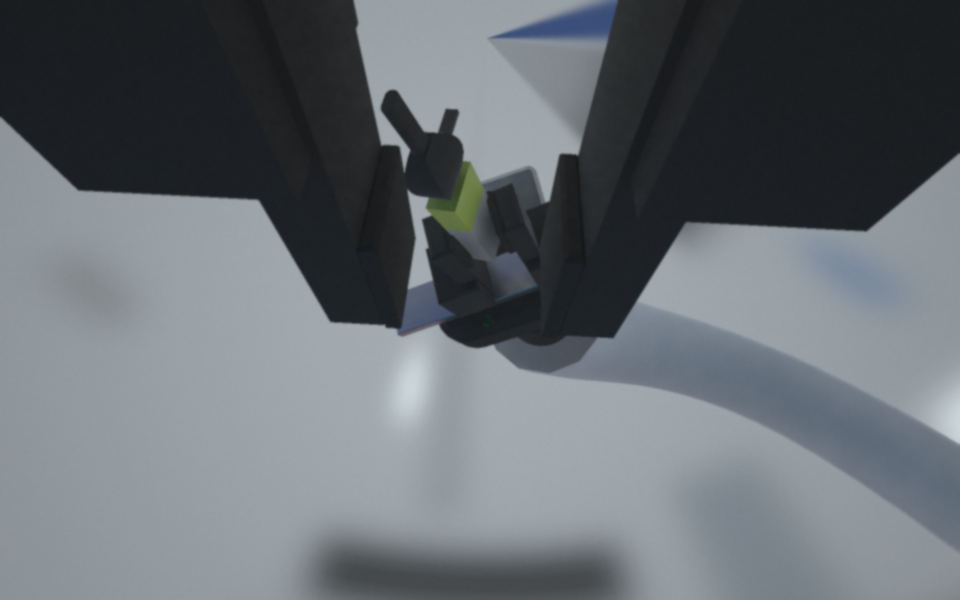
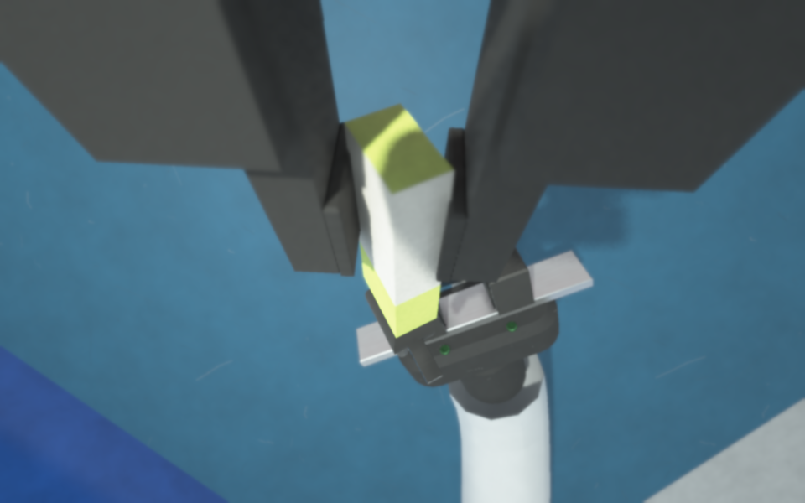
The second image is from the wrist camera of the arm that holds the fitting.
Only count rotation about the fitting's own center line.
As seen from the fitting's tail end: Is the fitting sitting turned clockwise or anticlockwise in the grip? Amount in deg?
31° anticlockwise
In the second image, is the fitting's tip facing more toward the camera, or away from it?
away
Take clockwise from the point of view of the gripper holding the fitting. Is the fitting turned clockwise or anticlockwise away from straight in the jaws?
anticlockwise
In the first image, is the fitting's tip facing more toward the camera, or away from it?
toward
